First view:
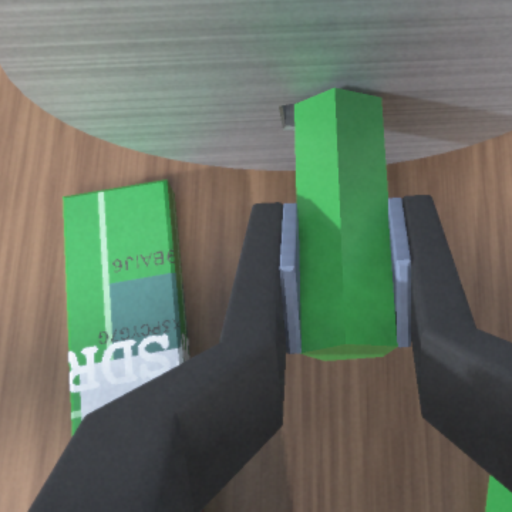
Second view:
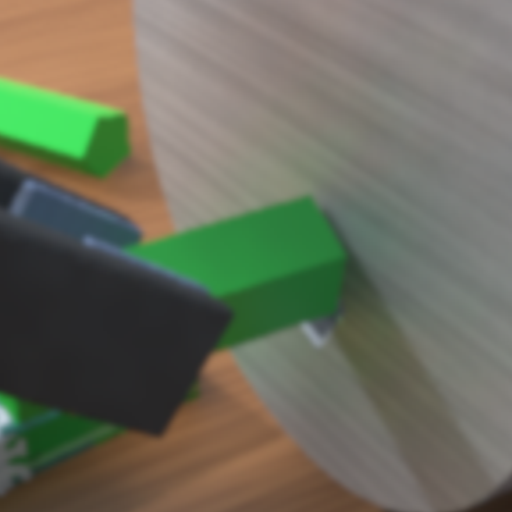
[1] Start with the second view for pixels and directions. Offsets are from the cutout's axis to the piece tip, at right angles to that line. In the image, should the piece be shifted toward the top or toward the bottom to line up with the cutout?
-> Toward the bottom
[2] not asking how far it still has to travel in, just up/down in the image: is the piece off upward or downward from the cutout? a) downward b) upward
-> b
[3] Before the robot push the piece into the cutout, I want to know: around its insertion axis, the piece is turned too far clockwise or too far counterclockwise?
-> Too far counterclockwise
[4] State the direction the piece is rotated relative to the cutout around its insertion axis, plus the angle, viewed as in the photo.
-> counterclockwise, 23°
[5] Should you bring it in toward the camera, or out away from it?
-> Out away from it
